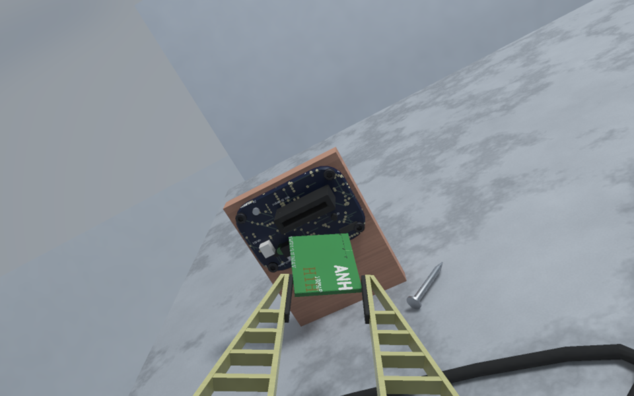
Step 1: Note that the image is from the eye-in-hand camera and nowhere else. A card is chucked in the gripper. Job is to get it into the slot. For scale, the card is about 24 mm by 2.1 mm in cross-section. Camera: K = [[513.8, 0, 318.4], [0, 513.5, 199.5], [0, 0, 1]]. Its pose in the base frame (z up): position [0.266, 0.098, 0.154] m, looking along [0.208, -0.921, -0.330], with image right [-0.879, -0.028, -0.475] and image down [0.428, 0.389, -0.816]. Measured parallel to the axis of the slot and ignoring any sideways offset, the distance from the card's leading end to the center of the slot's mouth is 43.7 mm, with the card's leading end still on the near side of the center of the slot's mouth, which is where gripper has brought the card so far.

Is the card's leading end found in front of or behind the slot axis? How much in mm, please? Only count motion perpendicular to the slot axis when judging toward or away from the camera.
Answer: in front, 11 mm

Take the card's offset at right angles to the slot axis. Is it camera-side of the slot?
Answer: Yes.

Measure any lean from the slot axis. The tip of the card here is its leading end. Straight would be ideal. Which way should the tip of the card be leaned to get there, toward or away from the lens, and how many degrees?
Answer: Away from the lens, 11°

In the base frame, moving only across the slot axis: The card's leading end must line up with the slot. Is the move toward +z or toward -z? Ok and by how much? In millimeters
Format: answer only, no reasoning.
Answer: -z, 5 mm

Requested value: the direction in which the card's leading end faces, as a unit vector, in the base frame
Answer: [0.03, -0.97, 0.24]

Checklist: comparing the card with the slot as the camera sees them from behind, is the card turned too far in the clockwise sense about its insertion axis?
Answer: Yes

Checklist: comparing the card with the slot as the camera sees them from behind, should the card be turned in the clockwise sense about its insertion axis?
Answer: No

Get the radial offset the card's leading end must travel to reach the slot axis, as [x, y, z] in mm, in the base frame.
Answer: [12.2, 0.0, -5.2]

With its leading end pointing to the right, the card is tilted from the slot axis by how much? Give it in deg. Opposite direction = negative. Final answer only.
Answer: -9

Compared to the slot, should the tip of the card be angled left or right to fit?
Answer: Right.

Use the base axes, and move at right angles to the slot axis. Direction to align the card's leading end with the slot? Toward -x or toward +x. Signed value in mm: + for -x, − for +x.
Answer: -12
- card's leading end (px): (318, 236)
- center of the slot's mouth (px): (304, 215)
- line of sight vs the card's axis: 39°
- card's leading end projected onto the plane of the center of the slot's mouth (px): (321, 195)
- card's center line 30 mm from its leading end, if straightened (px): (316, 275)
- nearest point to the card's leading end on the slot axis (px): (298, 259)
